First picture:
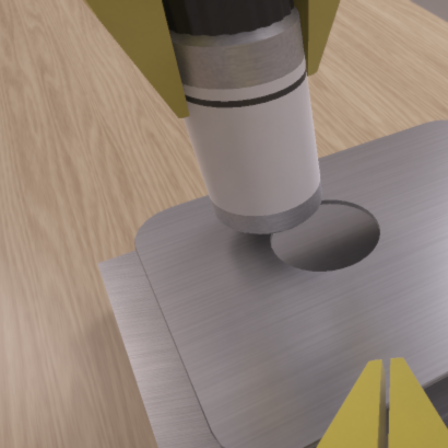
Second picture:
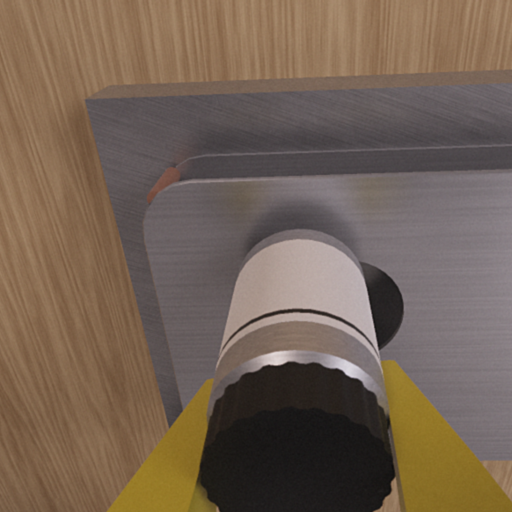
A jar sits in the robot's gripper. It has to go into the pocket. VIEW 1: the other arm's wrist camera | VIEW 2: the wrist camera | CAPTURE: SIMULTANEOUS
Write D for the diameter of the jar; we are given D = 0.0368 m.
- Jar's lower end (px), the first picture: (269, 203)
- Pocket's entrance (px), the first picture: (325, 233)
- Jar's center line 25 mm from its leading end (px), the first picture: (254, 135)
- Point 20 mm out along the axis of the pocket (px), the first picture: (318, 183)
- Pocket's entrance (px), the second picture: (343, 314)
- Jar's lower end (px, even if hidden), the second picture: (300, 285)
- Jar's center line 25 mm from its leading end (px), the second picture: (299, 333)
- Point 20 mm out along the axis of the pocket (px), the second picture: (347, 351)
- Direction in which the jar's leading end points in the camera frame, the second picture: [0.01, -0.57, 0.82]
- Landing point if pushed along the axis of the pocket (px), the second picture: (301, 272)
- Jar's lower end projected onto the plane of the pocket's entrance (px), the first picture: (274, 222)

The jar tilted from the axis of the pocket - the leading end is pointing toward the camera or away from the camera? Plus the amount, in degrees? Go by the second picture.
0 degrees

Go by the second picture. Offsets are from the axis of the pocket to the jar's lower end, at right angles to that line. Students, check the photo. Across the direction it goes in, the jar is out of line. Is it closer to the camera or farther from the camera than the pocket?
Closer

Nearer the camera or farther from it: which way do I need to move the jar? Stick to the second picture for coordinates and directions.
Farther from it.

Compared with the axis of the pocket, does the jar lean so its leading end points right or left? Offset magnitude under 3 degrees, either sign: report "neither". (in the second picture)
neither

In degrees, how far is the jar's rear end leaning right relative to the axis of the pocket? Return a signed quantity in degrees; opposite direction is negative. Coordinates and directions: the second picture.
+1

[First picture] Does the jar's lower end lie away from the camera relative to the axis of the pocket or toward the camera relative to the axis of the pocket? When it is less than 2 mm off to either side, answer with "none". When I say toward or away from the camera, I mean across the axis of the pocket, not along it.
Away

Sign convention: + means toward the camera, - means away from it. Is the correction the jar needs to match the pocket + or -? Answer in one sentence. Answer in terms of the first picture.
The correction is +.
